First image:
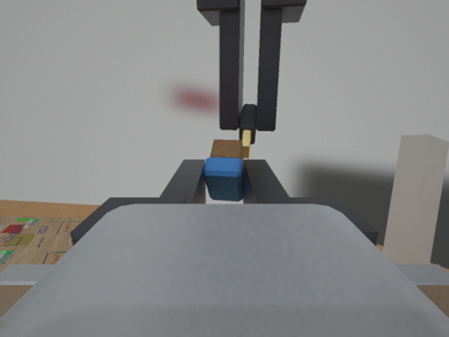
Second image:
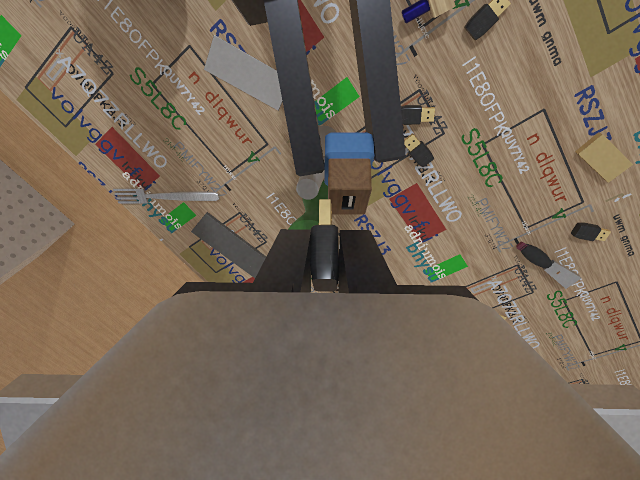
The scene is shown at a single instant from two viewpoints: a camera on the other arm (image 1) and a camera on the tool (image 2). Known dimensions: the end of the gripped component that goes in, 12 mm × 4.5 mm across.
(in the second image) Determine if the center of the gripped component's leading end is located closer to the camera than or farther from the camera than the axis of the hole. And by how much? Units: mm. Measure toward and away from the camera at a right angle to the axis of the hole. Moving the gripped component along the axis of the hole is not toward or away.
0.1 mm farther
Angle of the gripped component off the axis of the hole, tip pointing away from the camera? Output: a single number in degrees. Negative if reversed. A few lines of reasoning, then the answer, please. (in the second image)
If it were straight, the gripped component would be seen about 65° from end-on
It's seen about 59° from end-on
Its rear end leans 65 - 59 = 6° closer to the camera, so its tip points farther from the camera
So: 6
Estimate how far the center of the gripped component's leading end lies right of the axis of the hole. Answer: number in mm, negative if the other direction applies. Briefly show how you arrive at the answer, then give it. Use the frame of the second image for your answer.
Tip at [325, 207], hole at [348, 203]
Gap along the axis ≈ 1.6 mm
Pushed straight in, it lands at [325, 203]
Its miss has a component of 22.5 px left
Scale that way ≈ 2.52 px/mm
Offset = 22.5 / 2.52 = 8.9 mm
So: -8.9
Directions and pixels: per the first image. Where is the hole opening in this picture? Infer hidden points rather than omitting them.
[229, 153]
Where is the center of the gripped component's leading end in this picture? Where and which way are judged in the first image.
[245, 152]
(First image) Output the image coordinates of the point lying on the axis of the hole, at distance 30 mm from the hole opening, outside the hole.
[235, 119]
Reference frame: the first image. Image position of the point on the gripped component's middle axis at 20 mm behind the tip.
[248, 126]
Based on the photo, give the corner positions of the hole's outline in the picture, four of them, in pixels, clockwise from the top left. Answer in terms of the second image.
[342, 195], [356, 196], [353, 209], [341, 209]
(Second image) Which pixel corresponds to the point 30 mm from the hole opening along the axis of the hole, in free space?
[349, 276]
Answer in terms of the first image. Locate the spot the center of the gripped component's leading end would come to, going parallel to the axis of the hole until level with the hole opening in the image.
[245, 154]
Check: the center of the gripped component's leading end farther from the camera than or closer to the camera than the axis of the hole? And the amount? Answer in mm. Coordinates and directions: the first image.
1.0 mm closer
